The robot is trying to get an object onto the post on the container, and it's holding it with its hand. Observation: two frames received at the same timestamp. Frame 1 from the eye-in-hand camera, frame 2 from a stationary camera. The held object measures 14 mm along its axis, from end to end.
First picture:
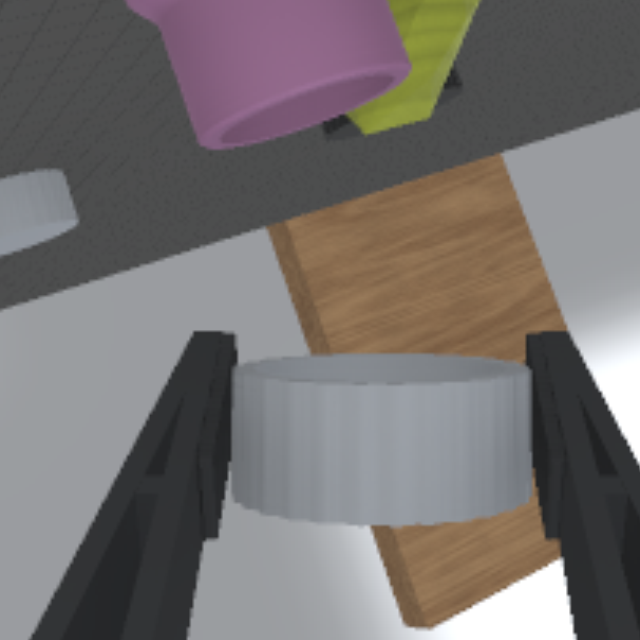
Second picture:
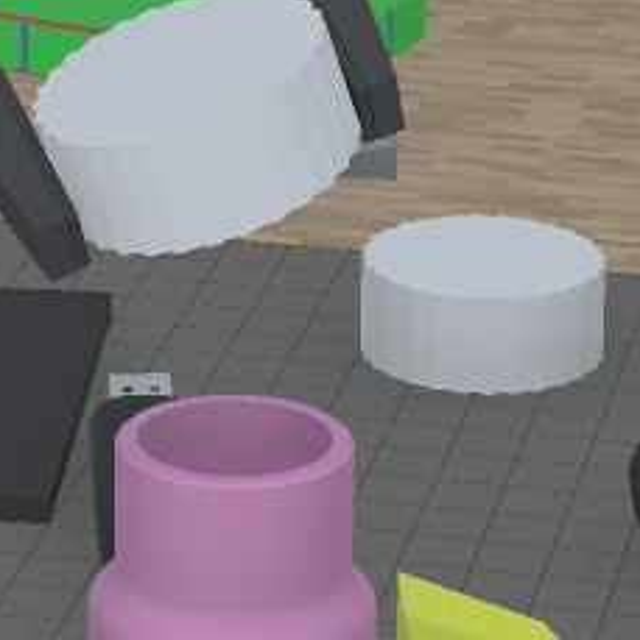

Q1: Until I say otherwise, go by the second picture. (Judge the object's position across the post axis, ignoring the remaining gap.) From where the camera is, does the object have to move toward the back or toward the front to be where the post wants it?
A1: front
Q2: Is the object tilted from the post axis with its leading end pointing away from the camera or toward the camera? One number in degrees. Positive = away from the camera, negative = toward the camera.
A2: 9
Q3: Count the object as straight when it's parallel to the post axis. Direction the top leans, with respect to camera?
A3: Toward the camera.
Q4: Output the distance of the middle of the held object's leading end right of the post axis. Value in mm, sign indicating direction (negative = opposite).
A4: -3
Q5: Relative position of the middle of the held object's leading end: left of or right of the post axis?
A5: Left
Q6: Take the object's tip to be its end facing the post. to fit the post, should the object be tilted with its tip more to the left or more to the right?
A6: left
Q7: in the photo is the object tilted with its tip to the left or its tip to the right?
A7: right
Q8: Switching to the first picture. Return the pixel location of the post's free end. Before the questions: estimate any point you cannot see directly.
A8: [307, 110]
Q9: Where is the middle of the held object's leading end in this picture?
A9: [381, 367]
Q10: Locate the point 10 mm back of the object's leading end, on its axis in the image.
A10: [381, 456]
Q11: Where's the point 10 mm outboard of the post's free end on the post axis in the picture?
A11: [335, 188]
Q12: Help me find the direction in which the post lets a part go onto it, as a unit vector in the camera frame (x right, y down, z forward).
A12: [-0.34, -0.93, 0.15]
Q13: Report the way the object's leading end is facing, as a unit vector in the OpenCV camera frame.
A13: [0.00, -0.99, 0.10]
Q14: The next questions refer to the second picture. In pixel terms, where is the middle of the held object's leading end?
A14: [215, 171]
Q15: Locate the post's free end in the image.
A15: [234, 437]
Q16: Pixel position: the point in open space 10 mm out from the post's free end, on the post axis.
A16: [235, 355]
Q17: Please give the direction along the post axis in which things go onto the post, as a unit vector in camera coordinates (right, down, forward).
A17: [-0.01, 0.97, 0.26]
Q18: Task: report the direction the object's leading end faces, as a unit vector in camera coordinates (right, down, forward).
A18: [0.30, 0.87, 0.38]
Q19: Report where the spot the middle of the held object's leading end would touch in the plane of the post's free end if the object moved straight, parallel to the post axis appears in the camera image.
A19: [212, 431]
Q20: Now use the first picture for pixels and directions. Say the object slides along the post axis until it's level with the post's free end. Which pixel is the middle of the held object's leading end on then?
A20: [291, 112]
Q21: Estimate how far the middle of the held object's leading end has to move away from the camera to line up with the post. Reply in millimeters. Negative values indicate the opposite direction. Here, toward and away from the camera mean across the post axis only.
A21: 2
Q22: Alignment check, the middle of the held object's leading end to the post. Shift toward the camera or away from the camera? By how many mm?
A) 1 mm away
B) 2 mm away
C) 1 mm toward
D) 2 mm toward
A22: B
